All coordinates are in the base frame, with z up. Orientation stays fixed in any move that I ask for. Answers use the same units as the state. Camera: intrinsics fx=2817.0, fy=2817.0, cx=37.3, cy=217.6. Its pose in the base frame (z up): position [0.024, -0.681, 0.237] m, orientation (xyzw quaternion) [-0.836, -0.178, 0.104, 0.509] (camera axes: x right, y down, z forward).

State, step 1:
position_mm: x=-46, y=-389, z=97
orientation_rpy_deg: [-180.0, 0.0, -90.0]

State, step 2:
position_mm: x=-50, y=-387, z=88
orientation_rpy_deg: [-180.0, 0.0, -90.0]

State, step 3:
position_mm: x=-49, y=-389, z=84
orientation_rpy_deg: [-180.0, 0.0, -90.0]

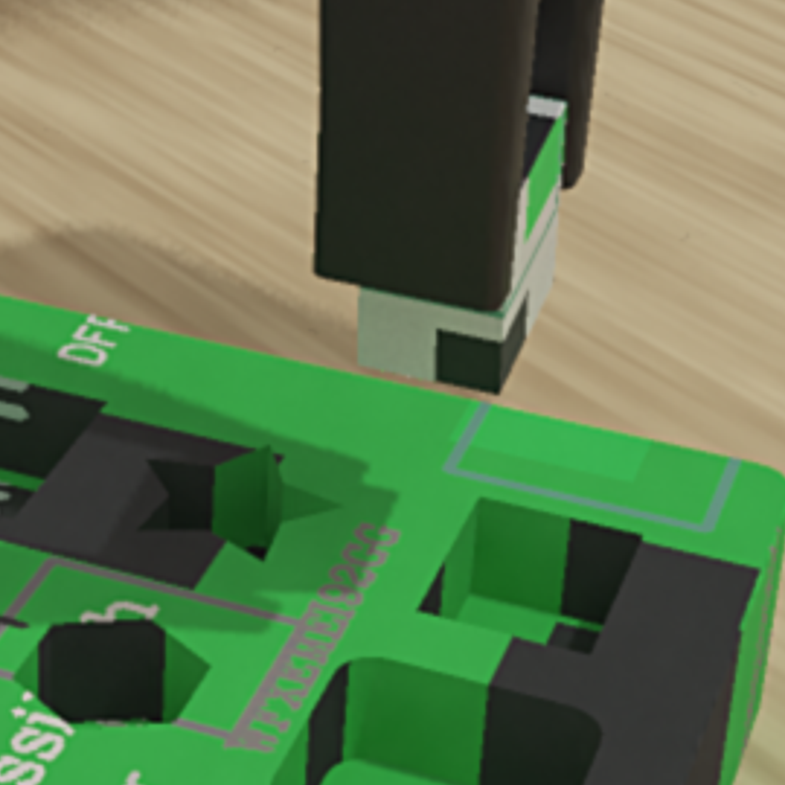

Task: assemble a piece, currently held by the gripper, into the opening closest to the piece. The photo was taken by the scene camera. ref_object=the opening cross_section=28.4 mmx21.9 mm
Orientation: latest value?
[-180.0, 0.0, -90.0]
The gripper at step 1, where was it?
x=-46, y=-389, z=97
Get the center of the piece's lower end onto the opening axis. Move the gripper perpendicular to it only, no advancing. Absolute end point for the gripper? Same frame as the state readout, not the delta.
x=-37, y=-389, z=84
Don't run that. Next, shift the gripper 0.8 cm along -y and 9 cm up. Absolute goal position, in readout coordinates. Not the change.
x=-49, y=-397, z=174
